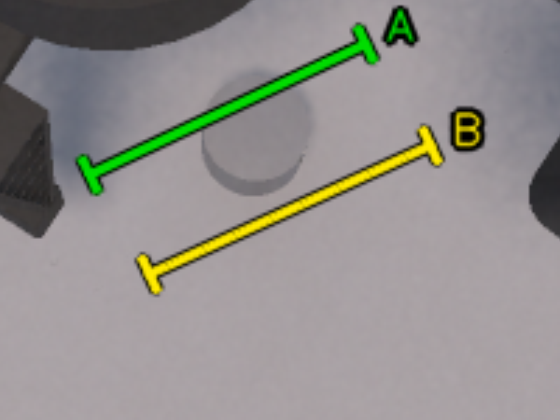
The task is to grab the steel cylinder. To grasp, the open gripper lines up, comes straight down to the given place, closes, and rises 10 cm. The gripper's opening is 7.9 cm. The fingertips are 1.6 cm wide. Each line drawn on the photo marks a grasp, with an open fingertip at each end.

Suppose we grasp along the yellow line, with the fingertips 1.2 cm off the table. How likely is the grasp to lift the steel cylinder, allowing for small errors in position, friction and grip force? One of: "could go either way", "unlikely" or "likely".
unlikely
